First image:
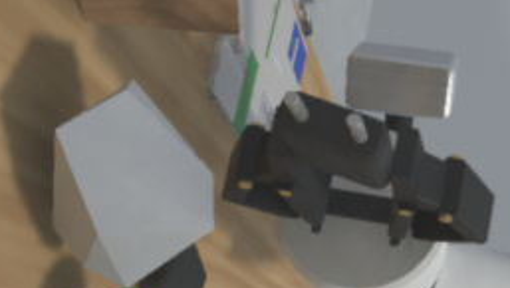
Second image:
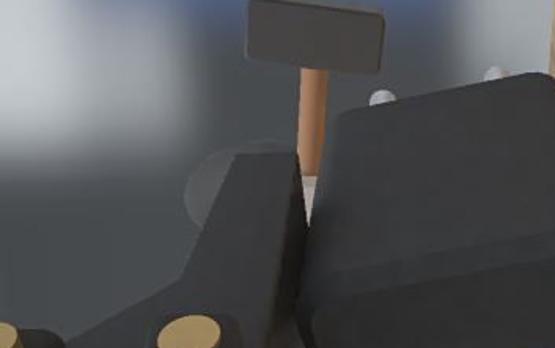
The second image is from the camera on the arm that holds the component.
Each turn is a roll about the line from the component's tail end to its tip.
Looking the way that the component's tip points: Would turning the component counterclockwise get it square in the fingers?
no

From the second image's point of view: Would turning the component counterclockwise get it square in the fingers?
no

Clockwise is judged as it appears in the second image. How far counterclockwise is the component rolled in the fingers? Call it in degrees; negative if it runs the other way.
10

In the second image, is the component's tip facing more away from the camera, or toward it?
away

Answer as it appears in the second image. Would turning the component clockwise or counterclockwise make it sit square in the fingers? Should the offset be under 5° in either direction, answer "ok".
clockwise
